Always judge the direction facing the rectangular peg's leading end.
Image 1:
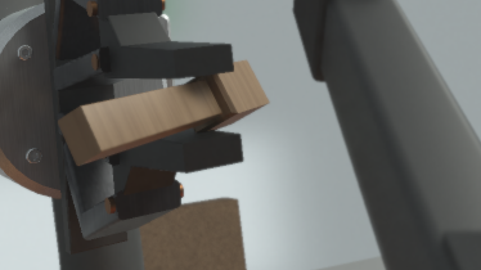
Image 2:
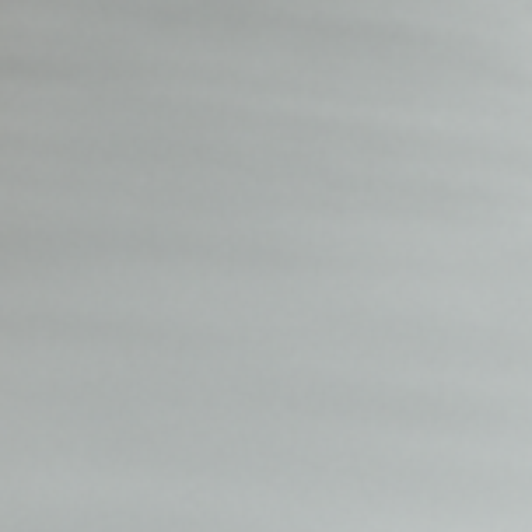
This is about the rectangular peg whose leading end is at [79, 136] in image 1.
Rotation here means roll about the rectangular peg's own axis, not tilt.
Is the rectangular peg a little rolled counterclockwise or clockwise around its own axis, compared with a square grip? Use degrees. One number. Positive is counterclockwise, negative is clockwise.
24

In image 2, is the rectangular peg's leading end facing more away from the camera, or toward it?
Away
